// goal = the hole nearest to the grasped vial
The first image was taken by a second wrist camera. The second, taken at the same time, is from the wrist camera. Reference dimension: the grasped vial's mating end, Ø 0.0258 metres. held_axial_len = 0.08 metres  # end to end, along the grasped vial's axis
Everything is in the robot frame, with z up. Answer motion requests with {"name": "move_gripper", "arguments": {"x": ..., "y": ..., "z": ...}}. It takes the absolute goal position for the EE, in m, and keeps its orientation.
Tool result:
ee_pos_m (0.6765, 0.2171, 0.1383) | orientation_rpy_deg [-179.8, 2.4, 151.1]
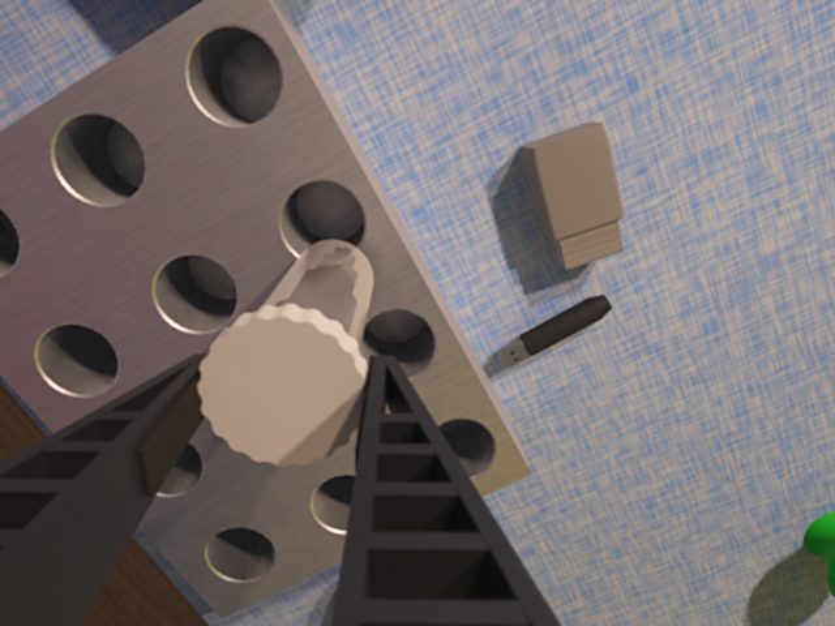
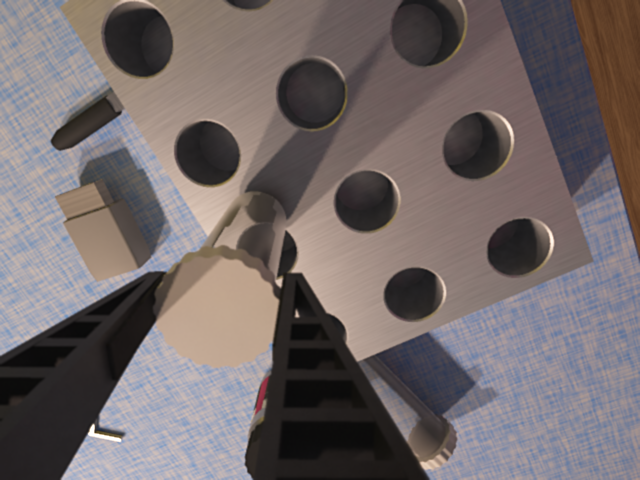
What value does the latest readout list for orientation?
[-179.8, 2.4, 151.1]
